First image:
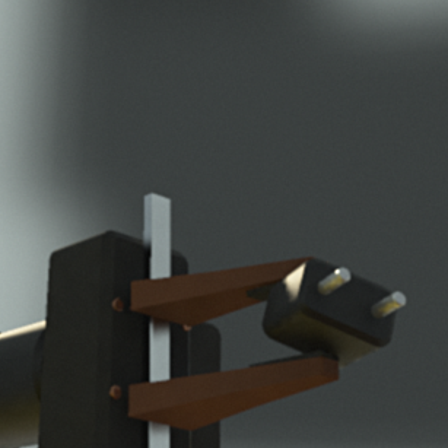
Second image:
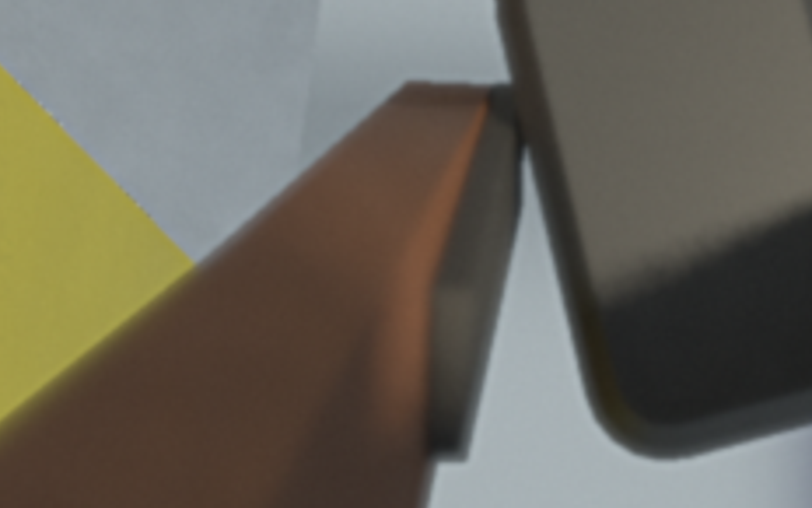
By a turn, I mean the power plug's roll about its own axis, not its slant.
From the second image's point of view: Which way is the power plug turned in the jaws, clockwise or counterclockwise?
Counterclockwise
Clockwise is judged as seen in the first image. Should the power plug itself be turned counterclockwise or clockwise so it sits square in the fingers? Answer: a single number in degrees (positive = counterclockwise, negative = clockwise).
17
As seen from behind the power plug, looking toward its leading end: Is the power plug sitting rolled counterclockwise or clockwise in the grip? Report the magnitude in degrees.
17 degrees counterclockwise
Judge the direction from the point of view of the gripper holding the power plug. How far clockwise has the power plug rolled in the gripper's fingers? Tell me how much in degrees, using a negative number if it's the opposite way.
-17
